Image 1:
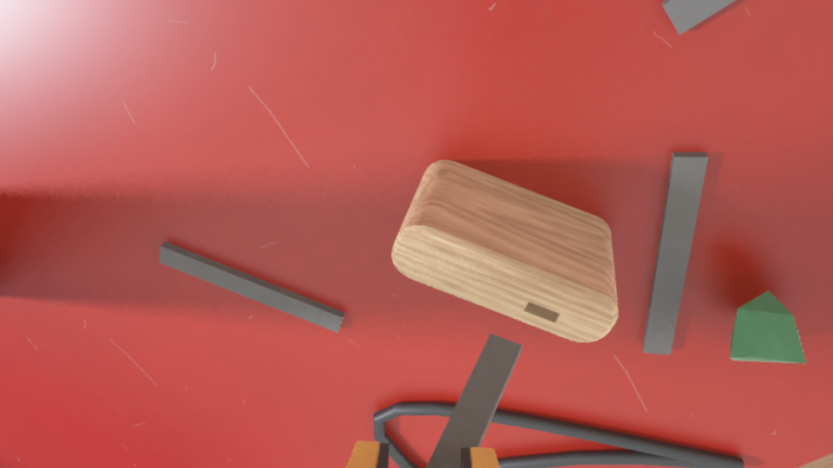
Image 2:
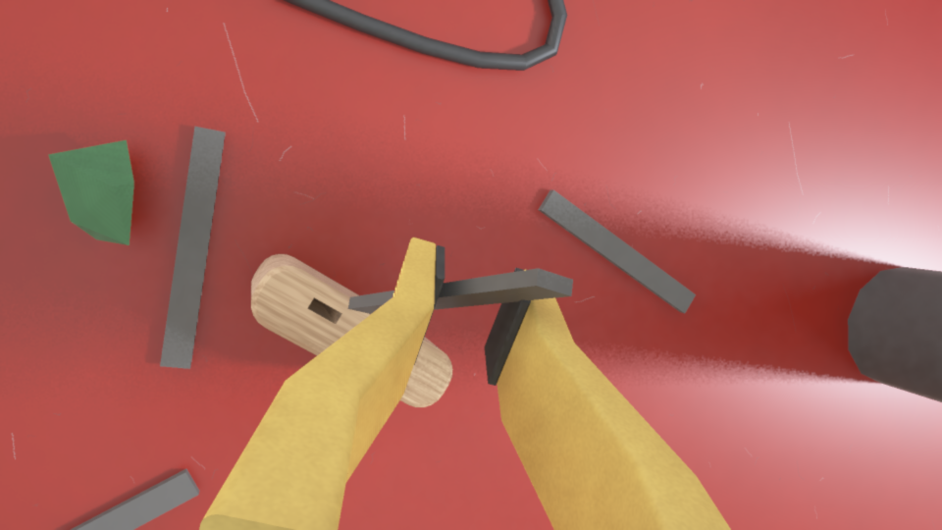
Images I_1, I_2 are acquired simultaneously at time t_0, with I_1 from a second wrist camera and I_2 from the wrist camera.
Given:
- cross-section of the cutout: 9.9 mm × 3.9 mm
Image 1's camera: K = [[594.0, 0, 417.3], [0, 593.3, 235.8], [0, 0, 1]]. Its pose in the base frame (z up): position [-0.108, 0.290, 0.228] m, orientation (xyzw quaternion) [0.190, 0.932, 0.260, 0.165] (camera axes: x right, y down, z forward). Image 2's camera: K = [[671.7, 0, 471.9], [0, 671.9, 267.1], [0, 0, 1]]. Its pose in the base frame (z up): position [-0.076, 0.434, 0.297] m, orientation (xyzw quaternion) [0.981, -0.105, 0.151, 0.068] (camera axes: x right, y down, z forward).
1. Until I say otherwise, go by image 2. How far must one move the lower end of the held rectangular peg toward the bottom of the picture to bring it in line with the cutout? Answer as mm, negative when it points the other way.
+2.4
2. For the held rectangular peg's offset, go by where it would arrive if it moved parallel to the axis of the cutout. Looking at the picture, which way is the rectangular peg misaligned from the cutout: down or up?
Up
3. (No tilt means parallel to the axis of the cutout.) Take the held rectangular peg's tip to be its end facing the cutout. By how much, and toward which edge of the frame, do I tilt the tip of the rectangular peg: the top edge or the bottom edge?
11° toward the top edge
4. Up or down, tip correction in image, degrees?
Up 11°
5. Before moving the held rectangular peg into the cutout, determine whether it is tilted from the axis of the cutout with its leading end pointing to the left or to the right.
Left
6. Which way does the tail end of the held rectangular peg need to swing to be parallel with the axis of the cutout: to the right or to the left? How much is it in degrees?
Left, 19 degrees
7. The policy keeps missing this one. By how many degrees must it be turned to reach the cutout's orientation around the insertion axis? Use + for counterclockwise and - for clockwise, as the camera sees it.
-17°
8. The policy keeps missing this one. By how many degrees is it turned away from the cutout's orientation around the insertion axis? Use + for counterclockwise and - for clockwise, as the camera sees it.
17°
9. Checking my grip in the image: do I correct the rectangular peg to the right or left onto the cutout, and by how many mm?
Left, 10.2 mm
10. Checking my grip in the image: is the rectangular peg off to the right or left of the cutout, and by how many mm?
Right, 10.2 mm
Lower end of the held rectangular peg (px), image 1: (505, 342)
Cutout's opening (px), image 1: (541, 312)
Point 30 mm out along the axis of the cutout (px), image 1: (536, 390)
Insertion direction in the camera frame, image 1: [0.21, -0.55, 0.81]
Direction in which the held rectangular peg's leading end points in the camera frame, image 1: [0.45, -0.70, 0.56]
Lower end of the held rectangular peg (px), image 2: (363, 306)
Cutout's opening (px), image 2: (324, 311)
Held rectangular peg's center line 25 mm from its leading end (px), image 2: (407, 300)
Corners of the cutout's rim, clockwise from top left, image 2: (314, 297), (342, 313), (335, 324), (307, 308)
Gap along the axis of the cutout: 9.3 mm
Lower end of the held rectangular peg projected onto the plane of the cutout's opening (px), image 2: (358, 301)
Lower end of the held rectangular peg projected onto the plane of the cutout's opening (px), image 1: (508, 320)
